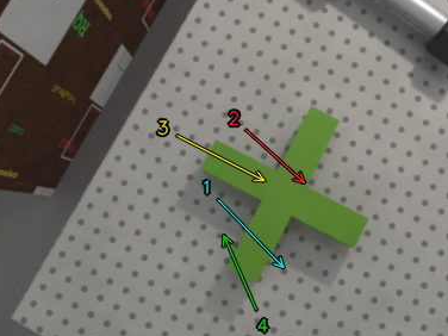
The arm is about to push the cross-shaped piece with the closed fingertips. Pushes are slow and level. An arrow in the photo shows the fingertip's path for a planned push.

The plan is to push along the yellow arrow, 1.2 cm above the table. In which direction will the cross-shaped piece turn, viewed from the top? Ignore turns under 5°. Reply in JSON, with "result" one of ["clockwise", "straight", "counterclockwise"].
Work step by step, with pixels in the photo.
The push goes from (177, 135) to (264, 180).
In the photo, it goes mostly right.
The center of mass is at (283, 194).
The push's line passes through the center of mass.
Pushing right, through the center of mass, slides it with almost no turn.
Answer: {"result": "straight"}
